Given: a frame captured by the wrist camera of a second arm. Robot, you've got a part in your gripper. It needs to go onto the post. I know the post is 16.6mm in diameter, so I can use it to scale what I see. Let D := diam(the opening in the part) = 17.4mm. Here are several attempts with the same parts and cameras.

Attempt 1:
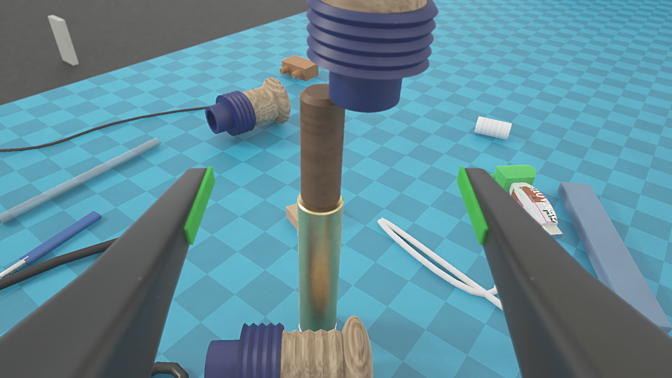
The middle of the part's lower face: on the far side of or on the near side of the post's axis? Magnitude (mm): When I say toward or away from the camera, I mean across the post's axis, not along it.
7 mm to the near side
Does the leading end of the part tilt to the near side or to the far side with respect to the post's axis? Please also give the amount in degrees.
0 degrees
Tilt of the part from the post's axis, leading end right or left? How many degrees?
0 degrees
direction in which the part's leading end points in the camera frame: [-0.04, 0.80, 0.60]

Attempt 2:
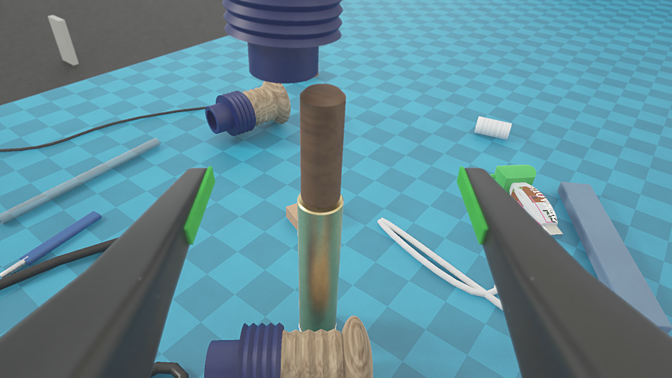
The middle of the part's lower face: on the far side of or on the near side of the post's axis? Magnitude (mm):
5 mm to the far side
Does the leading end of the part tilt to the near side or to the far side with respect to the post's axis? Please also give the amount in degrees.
2 degrees to the near side
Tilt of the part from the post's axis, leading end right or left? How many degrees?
1 degree left
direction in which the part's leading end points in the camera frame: [-0.05, 0.82, 0.58]

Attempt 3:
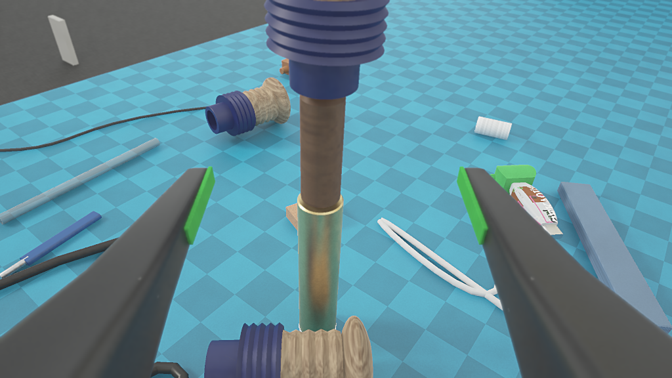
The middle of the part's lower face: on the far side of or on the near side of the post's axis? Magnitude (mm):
0 mm
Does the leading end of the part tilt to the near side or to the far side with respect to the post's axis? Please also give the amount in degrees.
0 degrees
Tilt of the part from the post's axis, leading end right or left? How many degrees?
0 degrees
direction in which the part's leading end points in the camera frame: [-0.04, 0.80, 0.60]

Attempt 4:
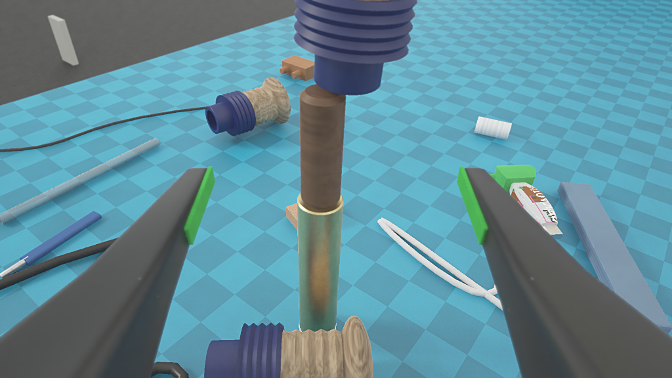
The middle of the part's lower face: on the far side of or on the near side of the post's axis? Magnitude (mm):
5 mm to the far side
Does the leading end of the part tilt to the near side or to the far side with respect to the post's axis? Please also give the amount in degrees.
1 degree to the far side
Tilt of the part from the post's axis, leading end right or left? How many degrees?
2 degrees left
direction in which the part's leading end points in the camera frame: [-0.07, 0.79, 0.61]
